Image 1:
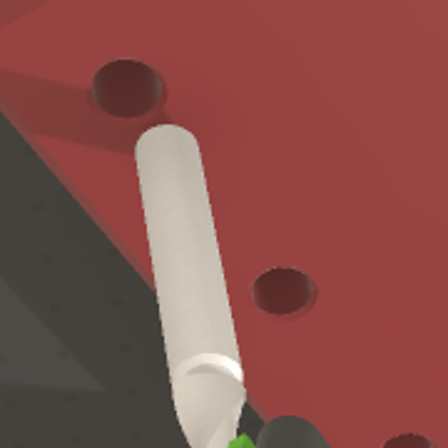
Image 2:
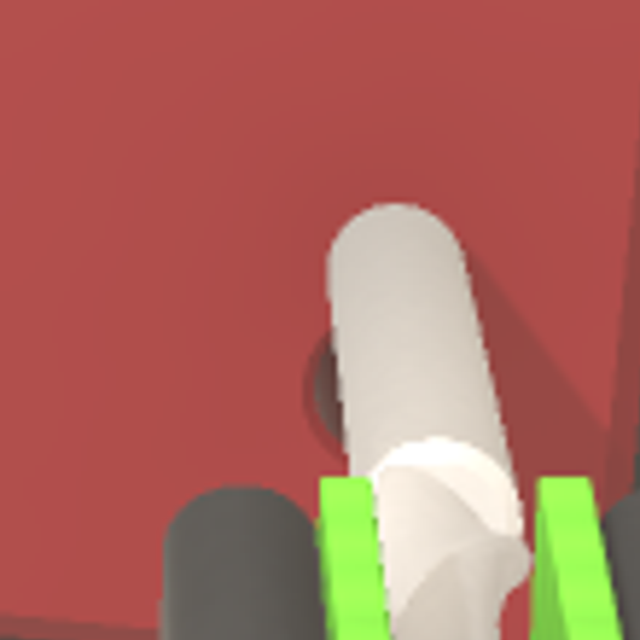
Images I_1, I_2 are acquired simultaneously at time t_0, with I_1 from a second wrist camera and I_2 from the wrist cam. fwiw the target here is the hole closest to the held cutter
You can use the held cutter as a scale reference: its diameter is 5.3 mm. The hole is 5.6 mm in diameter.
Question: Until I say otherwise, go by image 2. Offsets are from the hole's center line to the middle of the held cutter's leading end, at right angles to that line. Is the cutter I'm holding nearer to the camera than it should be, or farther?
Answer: It's nearer than it should be.

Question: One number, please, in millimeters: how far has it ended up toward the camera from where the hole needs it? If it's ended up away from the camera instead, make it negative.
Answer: +5.0 mm

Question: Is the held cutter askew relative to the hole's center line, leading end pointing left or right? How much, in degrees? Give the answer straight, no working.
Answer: Right, 2 deg

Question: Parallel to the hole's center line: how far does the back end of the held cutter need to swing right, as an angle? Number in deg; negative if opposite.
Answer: 2
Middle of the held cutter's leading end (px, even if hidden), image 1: (166, 148)
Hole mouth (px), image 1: (126, 92)
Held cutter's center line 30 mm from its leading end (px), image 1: (207, 383)
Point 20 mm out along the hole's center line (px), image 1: (141, 246)
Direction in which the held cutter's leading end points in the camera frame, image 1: [-0.22, -0.73, 0.65]
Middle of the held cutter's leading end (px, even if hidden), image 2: (395, 269)
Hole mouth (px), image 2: (387, 391)
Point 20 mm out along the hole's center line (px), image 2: (438, 564)
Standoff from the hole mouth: 1.7 mm
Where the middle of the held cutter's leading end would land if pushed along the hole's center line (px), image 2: (391, 257)
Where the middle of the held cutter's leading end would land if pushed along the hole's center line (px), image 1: (165, 135)
